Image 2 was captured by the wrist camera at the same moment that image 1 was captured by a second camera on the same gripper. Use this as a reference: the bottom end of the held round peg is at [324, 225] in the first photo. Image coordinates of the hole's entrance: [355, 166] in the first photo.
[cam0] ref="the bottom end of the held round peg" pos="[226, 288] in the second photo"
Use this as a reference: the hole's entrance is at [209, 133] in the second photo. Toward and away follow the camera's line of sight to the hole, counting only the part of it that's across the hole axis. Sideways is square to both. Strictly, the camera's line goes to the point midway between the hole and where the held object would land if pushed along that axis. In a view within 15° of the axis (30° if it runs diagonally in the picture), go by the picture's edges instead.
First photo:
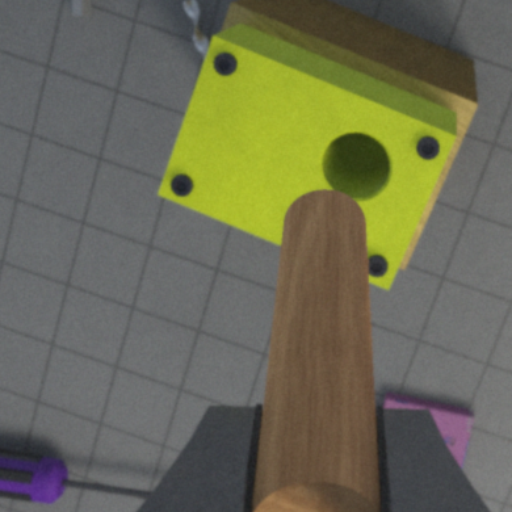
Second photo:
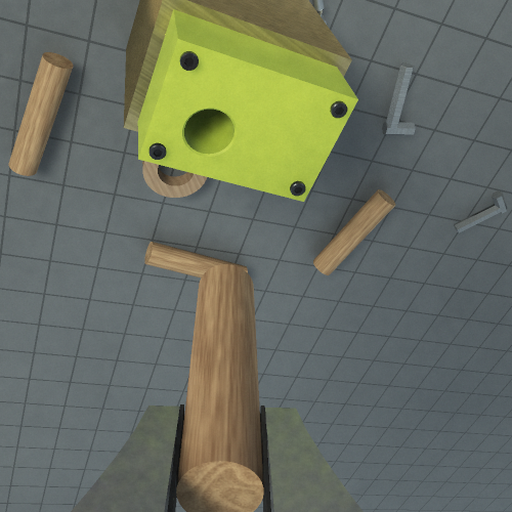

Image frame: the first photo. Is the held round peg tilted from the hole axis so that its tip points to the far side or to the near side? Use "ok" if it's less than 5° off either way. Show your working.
Tip at [324, 225]
50 mm back along its center line: [318, 426]
If it were straight, that would be at [266, 356]
The difference has a component of 49.4 px to the far side
At about 6.95 px/mm, that's 49.4 / 6.95 = 7.1 mm
Its back end leans asin(7.1 / 50) = 8° that way, so its tip points to the near side
Answer: Near side
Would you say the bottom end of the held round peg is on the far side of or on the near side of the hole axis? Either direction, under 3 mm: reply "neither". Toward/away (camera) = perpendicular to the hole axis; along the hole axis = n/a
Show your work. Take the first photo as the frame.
The first photo: tip at [324, 225], hole at [355, 166]
The second photo: tip at [226, 288], hole at [209, 133]
Let g be the gap along the axis, d the offset away from the first photo's camera, and s the offset to the right in the first photo
s ≈ -0.9 mm
In the first photo it looks 12.0 mm out along the axis: 0.29 g + 0.96 d + 0.01 s = 12.0
In the second photo it looks 41.5 mm out along the axis: 0.49 g - 0.75 d - 0.45 s = 41.5
Solving: g = 70.4 mm, d = -8.8 mm
Answer: Near side
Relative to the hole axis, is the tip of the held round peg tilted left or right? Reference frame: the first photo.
Left
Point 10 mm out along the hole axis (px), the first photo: [350, 176]
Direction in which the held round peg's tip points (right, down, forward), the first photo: [-0.03, -0.44, 0.90]
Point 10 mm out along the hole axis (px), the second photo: [212, 147]
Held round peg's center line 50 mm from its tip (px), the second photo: [222, 423]
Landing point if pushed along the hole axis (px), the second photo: [203, 154]
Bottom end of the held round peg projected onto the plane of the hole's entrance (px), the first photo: [365, 134]
